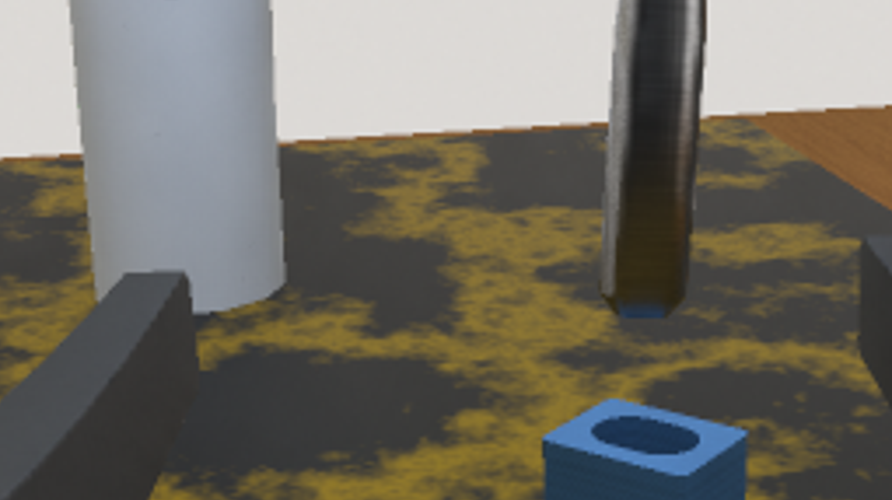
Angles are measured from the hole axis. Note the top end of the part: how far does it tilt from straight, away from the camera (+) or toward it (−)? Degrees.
5.7°

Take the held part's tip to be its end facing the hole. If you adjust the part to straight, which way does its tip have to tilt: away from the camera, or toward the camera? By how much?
Away from the camera, 5.7 degrees

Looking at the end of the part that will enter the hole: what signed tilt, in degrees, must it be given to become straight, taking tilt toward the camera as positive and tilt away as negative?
-5.7°

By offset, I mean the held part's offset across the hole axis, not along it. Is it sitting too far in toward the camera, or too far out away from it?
Too far out away from it

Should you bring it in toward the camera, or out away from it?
In toward the camera

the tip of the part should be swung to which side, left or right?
right

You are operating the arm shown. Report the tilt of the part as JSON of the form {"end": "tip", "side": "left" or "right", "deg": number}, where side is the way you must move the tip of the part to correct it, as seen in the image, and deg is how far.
{"end": "tip", "side": "right", "deg": 3.3}
